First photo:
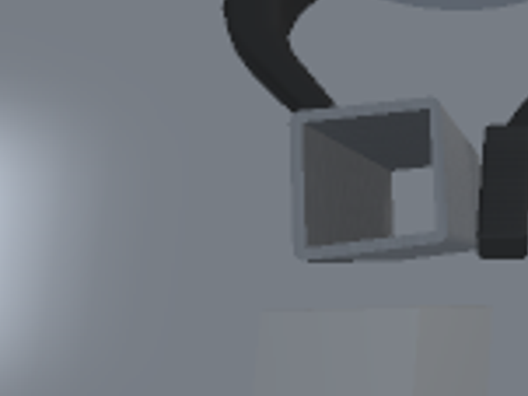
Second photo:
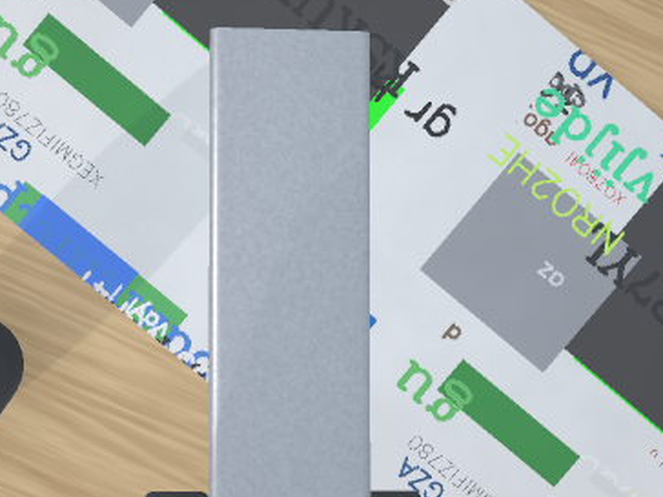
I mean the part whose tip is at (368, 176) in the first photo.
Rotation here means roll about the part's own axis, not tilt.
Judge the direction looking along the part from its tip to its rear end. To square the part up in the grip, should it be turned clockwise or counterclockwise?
Clockwise

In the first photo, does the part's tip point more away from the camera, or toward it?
Toward

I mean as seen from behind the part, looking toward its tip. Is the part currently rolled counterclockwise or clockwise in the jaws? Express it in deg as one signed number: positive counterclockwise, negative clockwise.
-7
